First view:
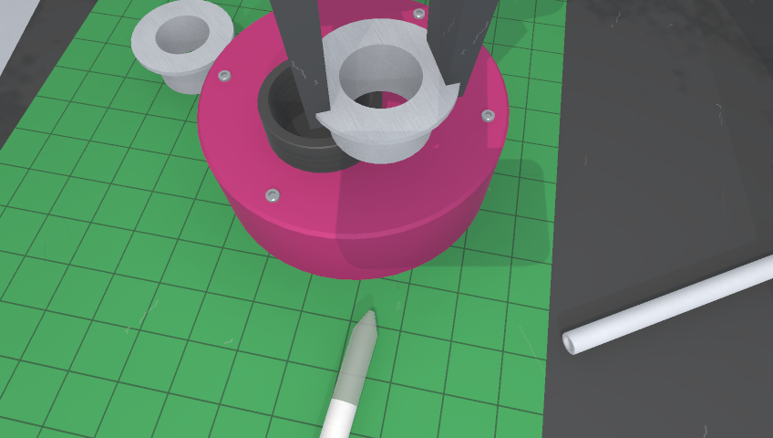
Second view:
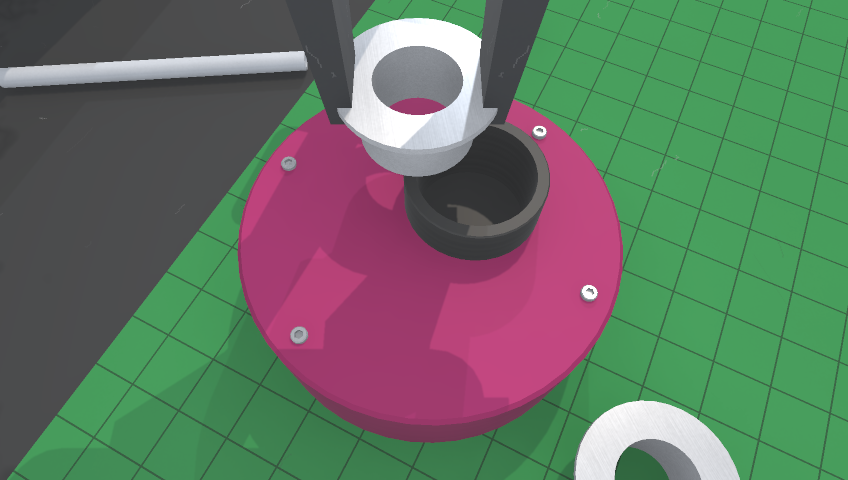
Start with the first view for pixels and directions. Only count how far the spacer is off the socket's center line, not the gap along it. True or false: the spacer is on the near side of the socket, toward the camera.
True
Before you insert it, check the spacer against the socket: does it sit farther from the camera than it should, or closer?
Closer
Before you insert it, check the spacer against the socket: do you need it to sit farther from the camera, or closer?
Farther
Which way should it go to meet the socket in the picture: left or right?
Left
